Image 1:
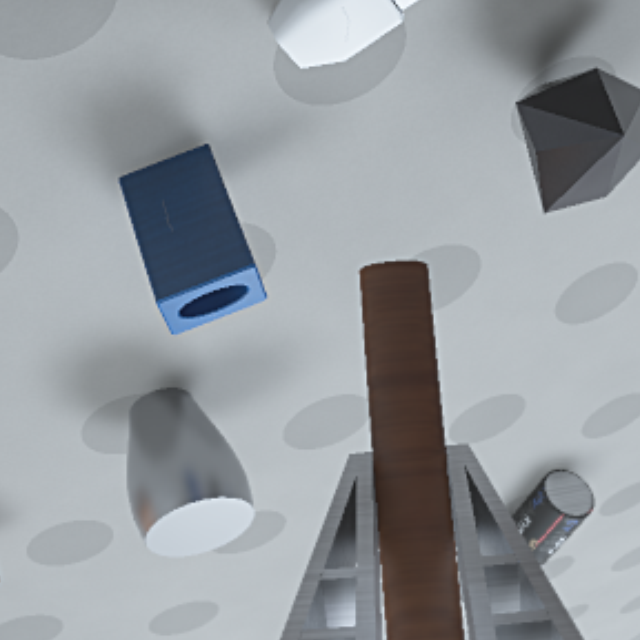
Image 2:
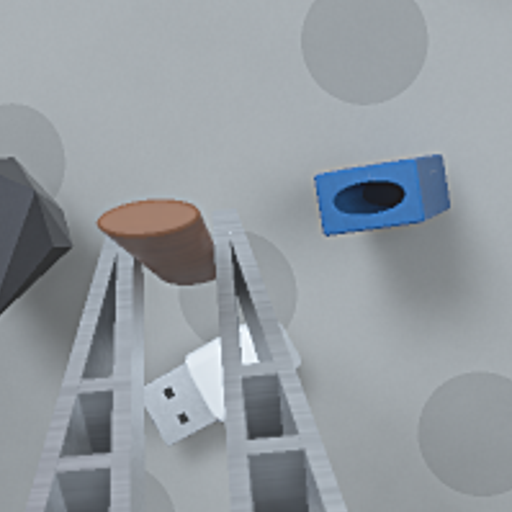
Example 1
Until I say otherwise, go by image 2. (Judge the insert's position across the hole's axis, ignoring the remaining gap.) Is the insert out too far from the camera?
Yes
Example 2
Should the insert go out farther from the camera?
No
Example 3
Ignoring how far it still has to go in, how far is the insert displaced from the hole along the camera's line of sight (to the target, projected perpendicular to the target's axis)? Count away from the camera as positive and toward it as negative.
+27.2 mm
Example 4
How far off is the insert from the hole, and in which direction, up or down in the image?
2.3 mm down
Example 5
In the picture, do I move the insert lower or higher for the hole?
Move it higher in the picture.
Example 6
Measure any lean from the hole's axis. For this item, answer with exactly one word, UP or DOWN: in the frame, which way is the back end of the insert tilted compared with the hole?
UP
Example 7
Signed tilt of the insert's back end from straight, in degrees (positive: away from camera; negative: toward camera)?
-19.1°
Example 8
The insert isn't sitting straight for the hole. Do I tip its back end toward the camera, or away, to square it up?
Away
